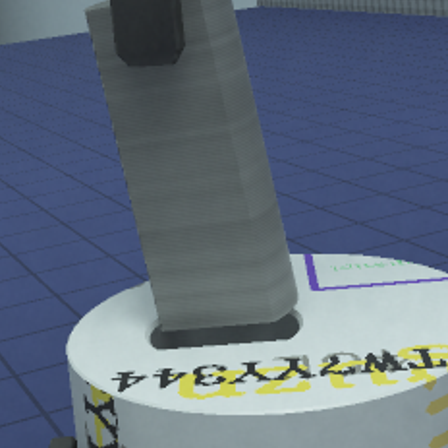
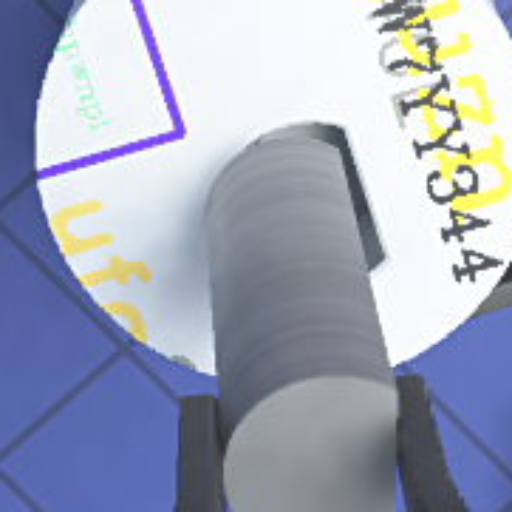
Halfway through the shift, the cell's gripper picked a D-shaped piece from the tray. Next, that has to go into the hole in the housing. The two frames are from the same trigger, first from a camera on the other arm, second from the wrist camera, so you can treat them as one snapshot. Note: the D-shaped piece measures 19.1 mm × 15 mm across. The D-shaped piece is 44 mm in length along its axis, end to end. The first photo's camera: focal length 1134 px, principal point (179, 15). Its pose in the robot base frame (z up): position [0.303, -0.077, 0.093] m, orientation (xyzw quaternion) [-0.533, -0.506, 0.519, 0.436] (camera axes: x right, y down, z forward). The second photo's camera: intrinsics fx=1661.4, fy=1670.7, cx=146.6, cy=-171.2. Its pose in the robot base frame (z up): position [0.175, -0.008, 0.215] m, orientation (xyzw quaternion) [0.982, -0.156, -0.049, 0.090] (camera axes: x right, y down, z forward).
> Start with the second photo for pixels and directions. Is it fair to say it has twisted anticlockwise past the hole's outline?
No
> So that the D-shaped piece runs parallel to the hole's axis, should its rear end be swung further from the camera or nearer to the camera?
nearer
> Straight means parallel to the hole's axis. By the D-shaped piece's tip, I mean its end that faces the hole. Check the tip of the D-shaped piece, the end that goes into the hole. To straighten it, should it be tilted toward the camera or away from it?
Away from it
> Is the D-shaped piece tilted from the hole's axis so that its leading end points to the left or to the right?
left
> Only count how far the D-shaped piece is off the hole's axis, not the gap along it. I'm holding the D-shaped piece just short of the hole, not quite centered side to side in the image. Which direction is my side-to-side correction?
Rightward.
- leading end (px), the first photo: (229, 309)
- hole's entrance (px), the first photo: (223, 326)
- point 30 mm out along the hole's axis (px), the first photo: (201, 102)
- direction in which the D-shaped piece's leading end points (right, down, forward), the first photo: [0.23, 0.97, 0.11]
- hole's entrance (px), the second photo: (314, 209)
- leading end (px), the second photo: (290, 214)
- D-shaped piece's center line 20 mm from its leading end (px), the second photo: (307, 316)
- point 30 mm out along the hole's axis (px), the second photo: (323, 338)
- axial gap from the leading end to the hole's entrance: 0.14 cm
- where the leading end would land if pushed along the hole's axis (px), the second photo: (290, 209)
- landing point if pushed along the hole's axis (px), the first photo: (230, 319)
